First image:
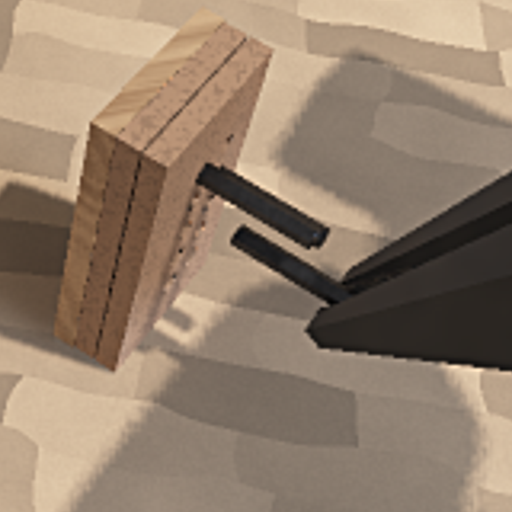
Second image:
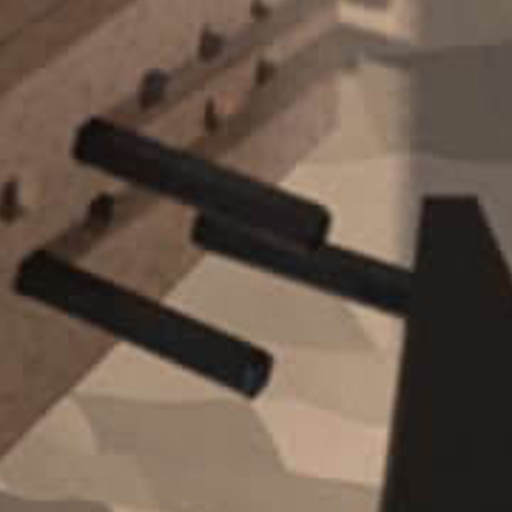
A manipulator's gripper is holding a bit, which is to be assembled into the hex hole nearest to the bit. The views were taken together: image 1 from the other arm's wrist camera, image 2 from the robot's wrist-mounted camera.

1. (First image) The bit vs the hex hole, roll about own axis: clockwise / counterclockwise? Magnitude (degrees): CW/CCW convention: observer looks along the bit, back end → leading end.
0°
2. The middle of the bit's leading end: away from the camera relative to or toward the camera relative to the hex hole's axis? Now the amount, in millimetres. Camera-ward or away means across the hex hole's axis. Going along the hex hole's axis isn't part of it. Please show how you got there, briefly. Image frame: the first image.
The first image: leading end at [235, 233], hex hole at [193, 202]
The second image: leading end at [201, 225], hex hole at [100, 213]
Let g be the gap along the axis, d the offset away from the first image's camera, and s the offset downward in the first image
s ≈ 1.0 mm
In the first image it looks 10.1 mm out along the axis: 0.98 g + 0.21 d = 10.1
In the second image it looks -2.6 mm across the axis (down is positive): -1.0 d + 0.06 s = -2.6
Solving: g = 9.7 mm, d = 2.7 mm
Answer: away, 2.7 mm
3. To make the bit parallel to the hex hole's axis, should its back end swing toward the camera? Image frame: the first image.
yes
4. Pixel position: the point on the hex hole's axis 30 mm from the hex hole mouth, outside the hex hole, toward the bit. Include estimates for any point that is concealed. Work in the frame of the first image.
[328, 283]
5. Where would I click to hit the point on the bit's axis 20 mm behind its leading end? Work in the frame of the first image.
[325, 288]
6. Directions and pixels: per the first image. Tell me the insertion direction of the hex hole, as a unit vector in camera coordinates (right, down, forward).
[-0.79, -0.50, 0.35]
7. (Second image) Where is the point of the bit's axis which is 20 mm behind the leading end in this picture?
[392, 290]
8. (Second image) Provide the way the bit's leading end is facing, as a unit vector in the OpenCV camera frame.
[-0.90, -0.26, 0.34]
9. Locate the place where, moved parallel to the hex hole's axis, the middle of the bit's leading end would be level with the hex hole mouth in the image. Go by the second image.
[118, 190]
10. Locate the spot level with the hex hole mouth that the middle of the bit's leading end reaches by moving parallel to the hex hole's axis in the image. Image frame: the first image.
[193, 207]
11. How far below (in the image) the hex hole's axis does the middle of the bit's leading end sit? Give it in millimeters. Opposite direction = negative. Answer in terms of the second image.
-2.6
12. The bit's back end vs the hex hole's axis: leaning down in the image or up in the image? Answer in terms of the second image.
up
